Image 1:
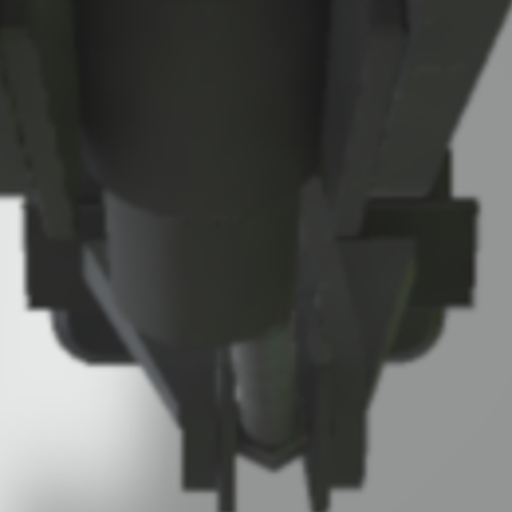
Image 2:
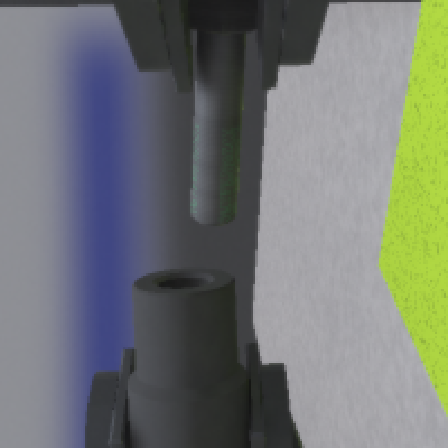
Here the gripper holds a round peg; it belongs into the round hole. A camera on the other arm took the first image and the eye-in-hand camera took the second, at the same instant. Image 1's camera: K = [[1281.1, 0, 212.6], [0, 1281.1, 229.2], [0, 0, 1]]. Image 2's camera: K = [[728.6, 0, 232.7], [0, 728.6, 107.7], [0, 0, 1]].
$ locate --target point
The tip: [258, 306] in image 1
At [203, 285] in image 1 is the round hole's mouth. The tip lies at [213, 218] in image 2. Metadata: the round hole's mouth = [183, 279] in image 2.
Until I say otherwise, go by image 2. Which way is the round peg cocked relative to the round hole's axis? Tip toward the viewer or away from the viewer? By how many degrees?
away, 18°
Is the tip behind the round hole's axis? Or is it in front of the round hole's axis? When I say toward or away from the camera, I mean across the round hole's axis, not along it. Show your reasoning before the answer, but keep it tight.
Image 2: tip at [213, 218], round hole at [183, 279]
Image 1: tip at [258, 306], round hole at [203, 285]
Let g be the gap along the axis, d the offset away from image 2's camera, and s the offset to the right in image 2
s ≈ 5.4 mm
In image 2 it looks 9.2 mm out along the axis: 0.97 g + 0.25 d - 0.01 s = 9.2
In image 1 it looks 2.3 mm out along the axis: 0.73 g + 0.68 d + 0.03 s = 2.3
Solving: g = 12.1 mm, d = -9.8 mm
Final answer: in front
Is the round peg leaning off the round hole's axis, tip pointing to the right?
no
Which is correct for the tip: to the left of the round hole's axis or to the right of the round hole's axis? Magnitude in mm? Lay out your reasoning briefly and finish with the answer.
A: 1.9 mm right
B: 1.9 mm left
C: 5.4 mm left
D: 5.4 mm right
Tip at [213, 218], round hole at [183, 279]
Gap along the axis ≈ 12.2 mm
Pushed straight in, it lands at [217, 294]
Its miss has a component of 32.7 px to the right
Scale that way ≈ 6.04 px/mm
Offset = 32.7 / 6.04 = 5.4 mm
Final answer: D
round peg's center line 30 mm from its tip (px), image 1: [270, 415]
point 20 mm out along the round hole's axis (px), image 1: [204, 423]
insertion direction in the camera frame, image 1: [0.00, -0.76, -0.65]
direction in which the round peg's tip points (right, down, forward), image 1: [-0.08, -0.52, -0.85]
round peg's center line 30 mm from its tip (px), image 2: [221, 34]
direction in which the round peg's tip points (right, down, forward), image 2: [-0.05, 0.94, 0.34]
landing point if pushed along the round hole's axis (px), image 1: [261, 219]
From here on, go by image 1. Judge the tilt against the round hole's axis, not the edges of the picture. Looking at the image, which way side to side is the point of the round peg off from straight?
Left
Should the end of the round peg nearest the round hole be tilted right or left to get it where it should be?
right
